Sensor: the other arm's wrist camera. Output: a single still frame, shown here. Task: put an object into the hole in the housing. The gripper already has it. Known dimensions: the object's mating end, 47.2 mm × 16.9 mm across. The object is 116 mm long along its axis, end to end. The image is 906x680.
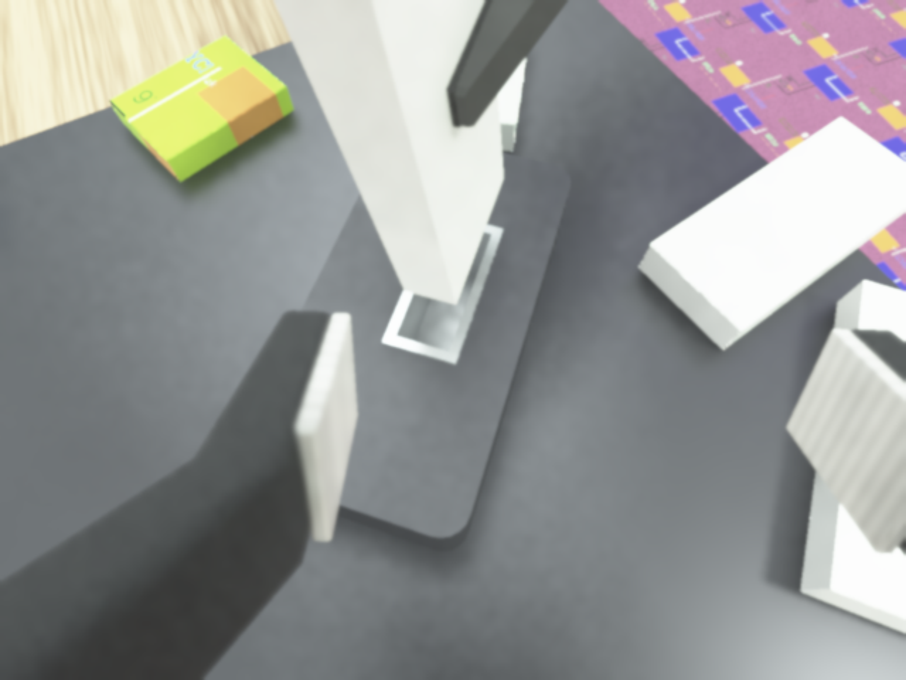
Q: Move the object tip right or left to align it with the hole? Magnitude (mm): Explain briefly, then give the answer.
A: Leading end at (455, 233), hole at (445, 282)
Gap along the axis ≈ 18.7 mm
Pushed straight in, it lands at (456, 266)
Its miss has a component of 10.8 px right
Scale that way ≈ 2.9 px/mm
Offset = 10.8 / 2.9 = 3.7 mm
Final answer: 3.7 mm left
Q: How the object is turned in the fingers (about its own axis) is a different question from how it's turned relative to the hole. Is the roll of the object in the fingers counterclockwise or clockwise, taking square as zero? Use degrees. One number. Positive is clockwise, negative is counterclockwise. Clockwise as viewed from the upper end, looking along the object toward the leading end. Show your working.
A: Across its leading end, its midline runs from (432, 227) to (479, 239)
Square in the fingers, that would run from (432, 227) to (479, 239)
So it's rolled about 0°
Final answer: 0
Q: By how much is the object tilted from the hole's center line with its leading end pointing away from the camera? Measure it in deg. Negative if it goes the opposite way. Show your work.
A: If it were straight, the object would be seen about 36° from end-on
It's seen about 32° from end-on
Its upper end leans 36 - 32 = 4° closer to the camera, so its leading end points farther from the camera
Final answer: 4
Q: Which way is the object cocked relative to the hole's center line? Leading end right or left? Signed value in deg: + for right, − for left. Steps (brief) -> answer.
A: Leading end at (455, 233)
50 mm back along its center line: (431, 122)
If it were straight, that would be at (454, 107)
The difference has a component of 23.4 px left
At about 4.19 px/mm, that's 23.4 / 4.19 = 5.6 mm
Its upper end leans asin(5.6 / 50) = 6° that way, so its leading end points right
Final answer: 6
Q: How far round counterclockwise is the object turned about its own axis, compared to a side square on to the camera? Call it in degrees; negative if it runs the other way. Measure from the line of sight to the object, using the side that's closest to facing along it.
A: -30
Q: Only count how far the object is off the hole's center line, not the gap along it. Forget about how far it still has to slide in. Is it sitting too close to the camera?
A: No
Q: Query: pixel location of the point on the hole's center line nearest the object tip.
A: (444, 251)
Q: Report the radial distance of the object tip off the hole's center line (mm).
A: 7.5
